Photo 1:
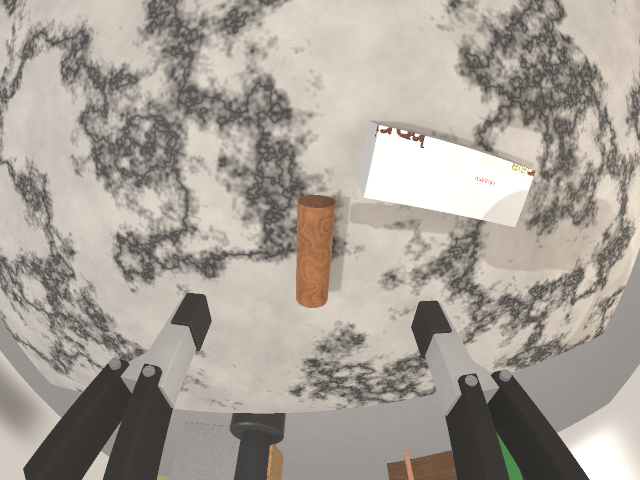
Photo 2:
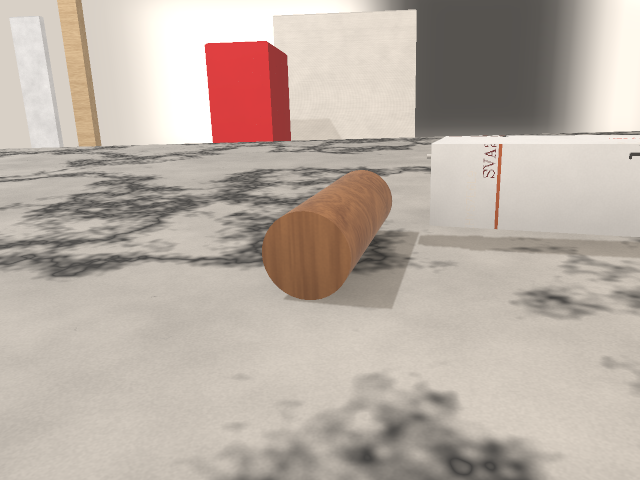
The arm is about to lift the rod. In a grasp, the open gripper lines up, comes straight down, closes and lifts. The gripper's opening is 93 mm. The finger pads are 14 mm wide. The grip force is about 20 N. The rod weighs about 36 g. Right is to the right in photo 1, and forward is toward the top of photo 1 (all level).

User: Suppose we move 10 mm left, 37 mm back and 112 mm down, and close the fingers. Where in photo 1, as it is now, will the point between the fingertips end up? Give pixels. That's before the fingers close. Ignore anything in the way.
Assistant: (302, 256)

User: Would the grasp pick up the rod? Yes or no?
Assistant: Yes

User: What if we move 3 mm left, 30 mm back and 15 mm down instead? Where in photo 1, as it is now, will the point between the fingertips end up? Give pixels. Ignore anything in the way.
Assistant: (308, 337)

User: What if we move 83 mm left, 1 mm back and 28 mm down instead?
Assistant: (166, 275)

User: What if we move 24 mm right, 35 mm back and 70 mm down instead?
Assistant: (349, 284)

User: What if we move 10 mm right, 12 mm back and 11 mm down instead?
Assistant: (333, 318)

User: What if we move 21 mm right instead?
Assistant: (358, 314)

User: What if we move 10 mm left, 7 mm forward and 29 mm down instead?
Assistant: (292, 264)

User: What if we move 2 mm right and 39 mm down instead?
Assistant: (317, 267)
